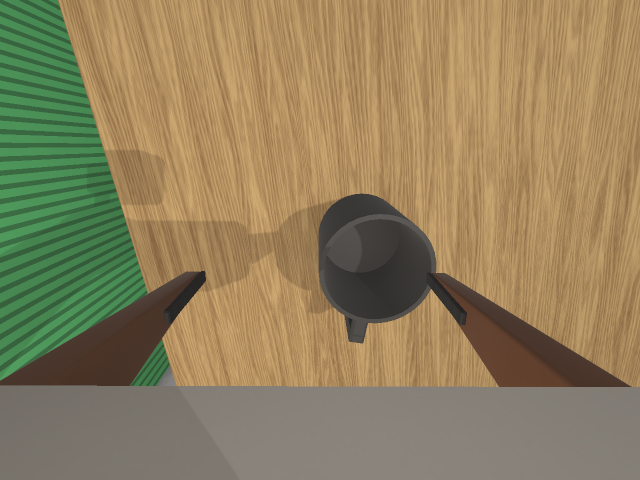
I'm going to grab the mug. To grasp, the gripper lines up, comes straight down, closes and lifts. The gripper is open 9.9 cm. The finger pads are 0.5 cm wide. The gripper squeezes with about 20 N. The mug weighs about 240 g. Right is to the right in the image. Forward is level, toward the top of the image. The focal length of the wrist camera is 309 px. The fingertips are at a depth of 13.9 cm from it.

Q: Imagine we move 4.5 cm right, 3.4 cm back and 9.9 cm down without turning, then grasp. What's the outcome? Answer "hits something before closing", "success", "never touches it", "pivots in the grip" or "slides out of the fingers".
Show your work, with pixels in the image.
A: Open fingertips: (310, 265) and (436, 265)
Their height above the table: 6.6 cm
Way in: clear.
The fingers overlap it by 2.5 cm from their tips.
Width at the pads: 8.1 cm
Once gripped, the pads press on it about 10° from head-on.
Weight: about 240 g
Center of mass: (364, 254), 0.1 cm horizontally from the middle of where it's gripped
The pads can hold that.
Answer: success
